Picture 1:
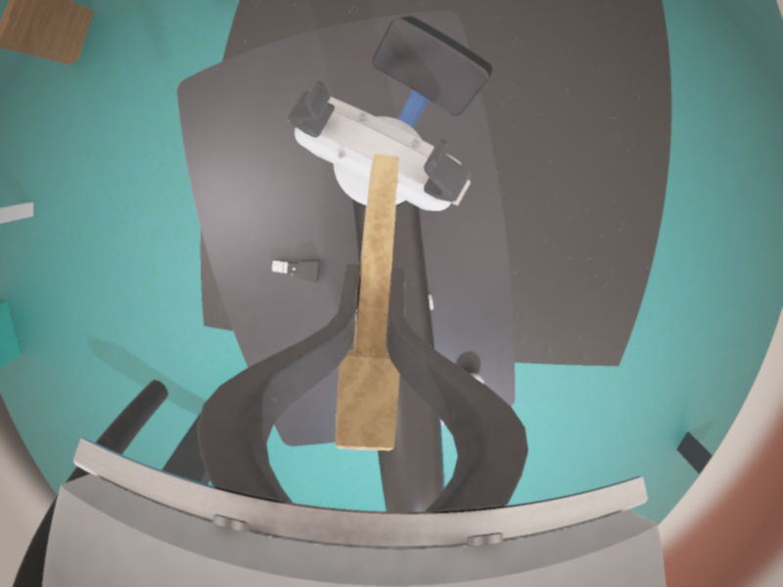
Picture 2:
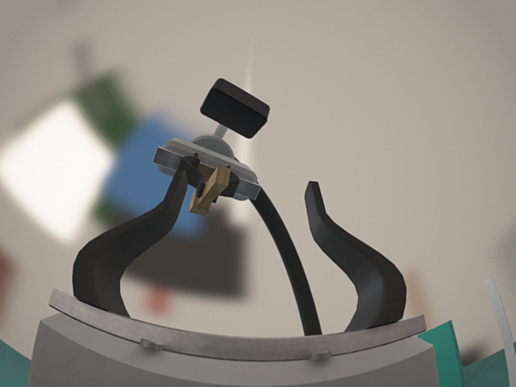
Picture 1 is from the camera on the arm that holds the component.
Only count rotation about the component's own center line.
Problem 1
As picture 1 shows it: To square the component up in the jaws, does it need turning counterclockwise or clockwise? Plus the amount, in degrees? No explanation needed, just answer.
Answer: counterclockwise, 5°

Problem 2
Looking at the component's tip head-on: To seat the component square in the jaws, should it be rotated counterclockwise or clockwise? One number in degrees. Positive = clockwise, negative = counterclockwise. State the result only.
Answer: 5

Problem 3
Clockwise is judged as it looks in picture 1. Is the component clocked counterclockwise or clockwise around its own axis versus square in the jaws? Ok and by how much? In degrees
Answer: clockwise, 5°
